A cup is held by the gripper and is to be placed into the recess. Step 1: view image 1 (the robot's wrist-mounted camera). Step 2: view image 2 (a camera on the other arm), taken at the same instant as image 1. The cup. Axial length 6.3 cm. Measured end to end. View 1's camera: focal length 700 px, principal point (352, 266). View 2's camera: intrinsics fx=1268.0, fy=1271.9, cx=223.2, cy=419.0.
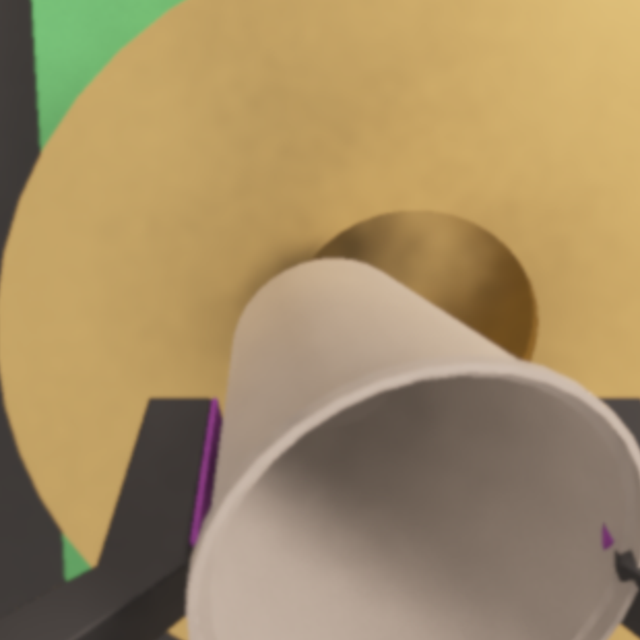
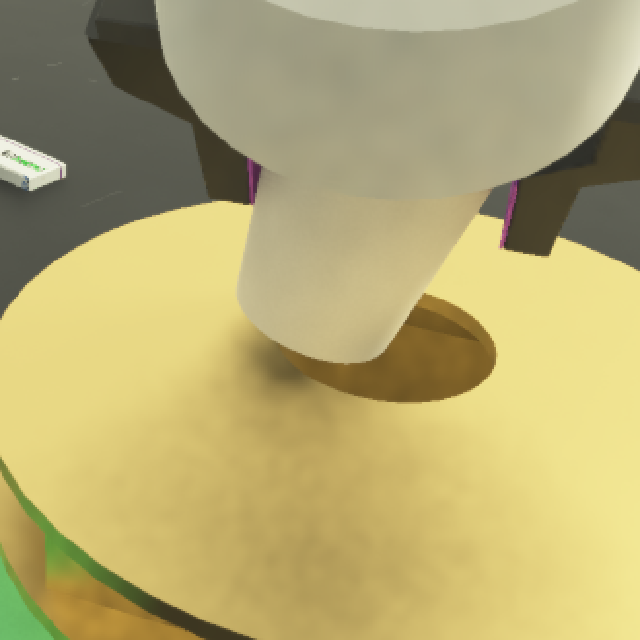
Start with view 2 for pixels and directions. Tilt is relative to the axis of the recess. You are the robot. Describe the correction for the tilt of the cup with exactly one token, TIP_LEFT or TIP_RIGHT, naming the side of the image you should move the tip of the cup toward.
TIP_RIGHT
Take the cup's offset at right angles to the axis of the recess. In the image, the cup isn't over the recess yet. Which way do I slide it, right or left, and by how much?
Right, 17.0 mm
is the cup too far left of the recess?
yes
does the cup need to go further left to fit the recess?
no
